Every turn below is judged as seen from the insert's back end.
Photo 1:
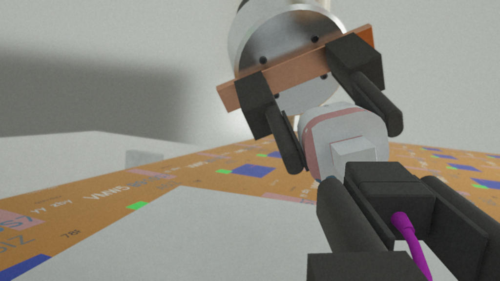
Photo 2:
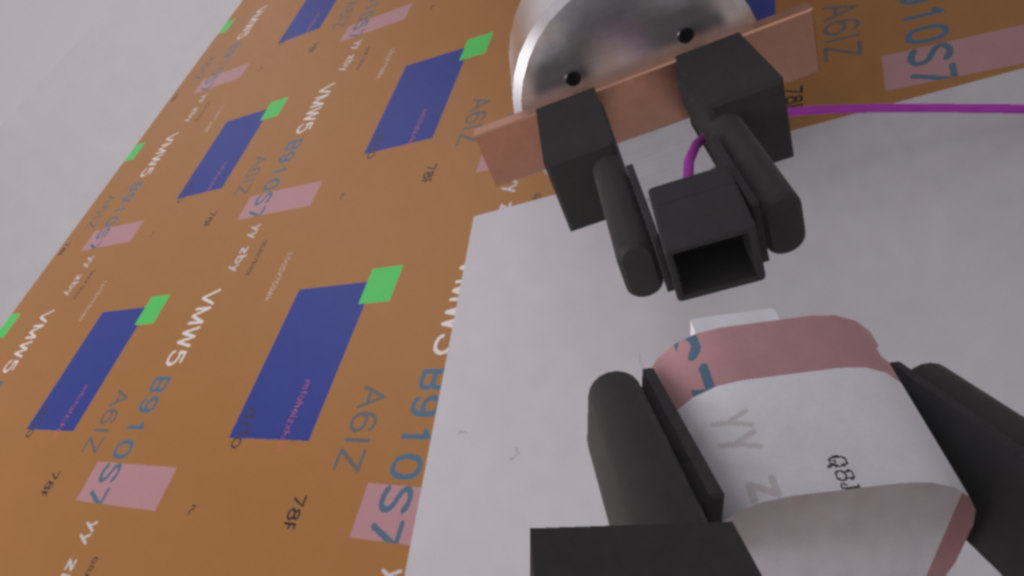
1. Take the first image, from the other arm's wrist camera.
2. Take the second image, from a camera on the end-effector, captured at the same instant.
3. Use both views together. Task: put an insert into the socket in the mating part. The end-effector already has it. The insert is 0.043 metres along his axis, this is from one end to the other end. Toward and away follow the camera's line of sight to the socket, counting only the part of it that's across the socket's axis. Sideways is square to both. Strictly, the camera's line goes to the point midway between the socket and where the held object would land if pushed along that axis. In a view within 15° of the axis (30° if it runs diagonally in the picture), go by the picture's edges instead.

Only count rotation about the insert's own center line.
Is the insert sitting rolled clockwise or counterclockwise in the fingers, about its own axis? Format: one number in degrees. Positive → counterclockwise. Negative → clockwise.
8

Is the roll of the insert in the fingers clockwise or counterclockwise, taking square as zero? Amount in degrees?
Counterclockwise, 8°
